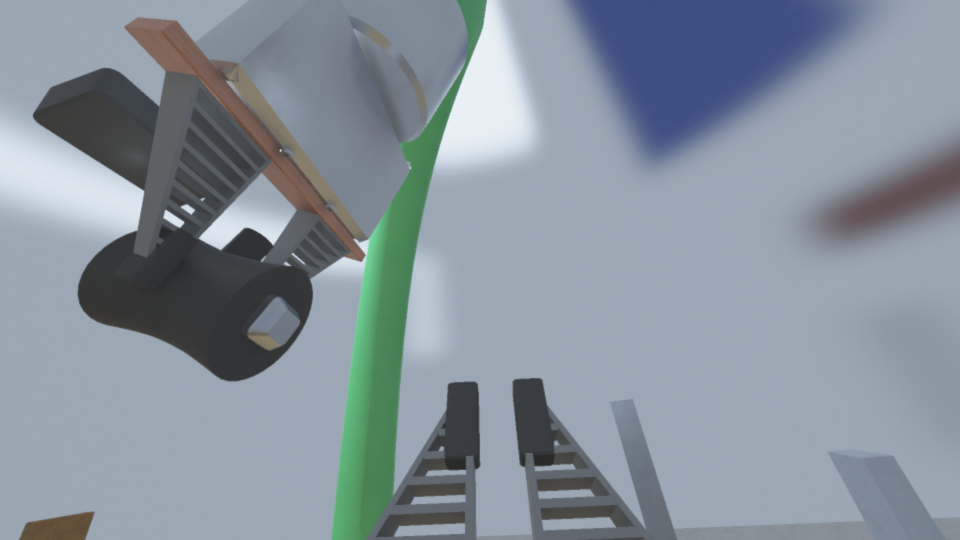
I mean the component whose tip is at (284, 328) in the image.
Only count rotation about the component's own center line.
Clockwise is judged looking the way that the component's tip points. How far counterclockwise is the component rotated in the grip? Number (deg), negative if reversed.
8

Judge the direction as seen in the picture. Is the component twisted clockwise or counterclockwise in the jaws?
clockwise
